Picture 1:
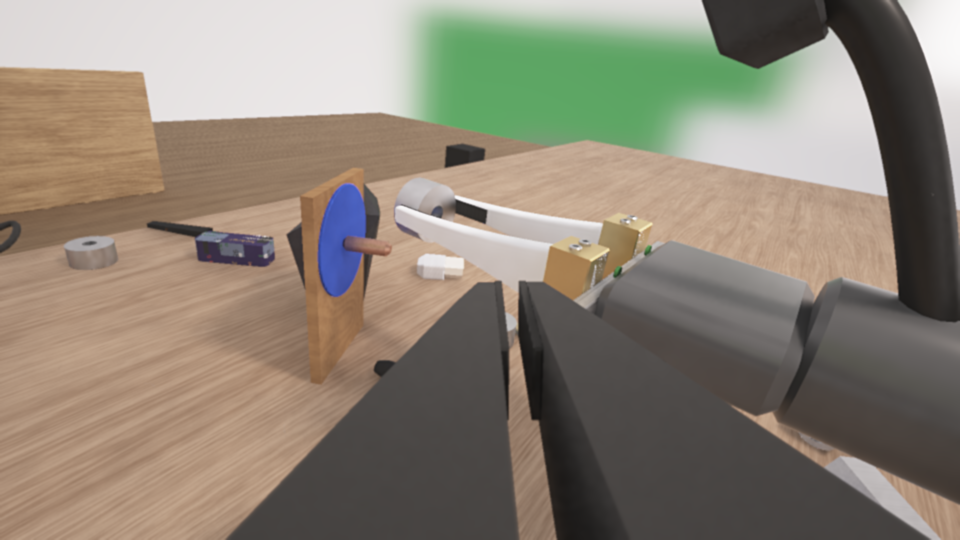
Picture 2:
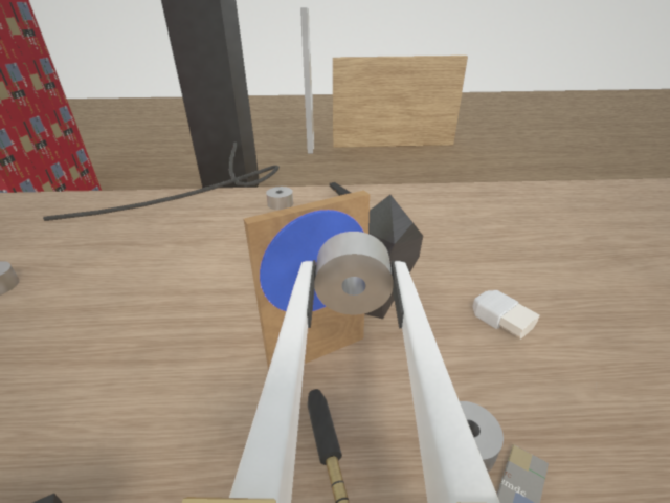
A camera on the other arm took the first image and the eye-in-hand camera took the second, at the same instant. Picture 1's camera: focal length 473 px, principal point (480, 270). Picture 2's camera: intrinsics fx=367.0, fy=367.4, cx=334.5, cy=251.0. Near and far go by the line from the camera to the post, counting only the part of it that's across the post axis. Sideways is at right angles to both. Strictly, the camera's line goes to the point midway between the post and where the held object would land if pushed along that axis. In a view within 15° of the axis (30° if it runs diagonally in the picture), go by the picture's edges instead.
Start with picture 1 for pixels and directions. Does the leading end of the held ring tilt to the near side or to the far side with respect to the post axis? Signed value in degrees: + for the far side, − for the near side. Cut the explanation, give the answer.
28

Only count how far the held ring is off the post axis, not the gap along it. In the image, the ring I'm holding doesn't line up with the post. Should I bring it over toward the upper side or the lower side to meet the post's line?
lower

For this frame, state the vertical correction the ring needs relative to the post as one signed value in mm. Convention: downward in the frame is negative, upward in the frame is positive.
-26 mm

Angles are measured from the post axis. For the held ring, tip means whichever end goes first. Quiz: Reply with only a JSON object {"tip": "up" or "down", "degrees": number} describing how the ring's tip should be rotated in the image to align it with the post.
{"tip": "down", "degrees": 11}

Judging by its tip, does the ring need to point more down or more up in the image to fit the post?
down

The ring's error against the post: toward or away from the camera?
Toward

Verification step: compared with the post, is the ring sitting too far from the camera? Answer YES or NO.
NO
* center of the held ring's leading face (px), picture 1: (414, 205)
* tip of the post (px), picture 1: (390, 249)
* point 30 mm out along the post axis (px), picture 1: (442, 256)
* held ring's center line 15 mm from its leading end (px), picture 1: (435, 213)
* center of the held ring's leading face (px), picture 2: (352, 262)
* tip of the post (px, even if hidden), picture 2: (336, 295)
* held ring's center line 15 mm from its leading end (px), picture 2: (353, 283)
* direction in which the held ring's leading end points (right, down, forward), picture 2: [0.02, -0.56, 0.83]
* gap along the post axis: 12 mm
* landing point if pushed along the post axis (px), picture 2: (339, 248)
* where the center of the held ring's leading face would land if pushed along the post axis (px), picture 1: (392, 202)
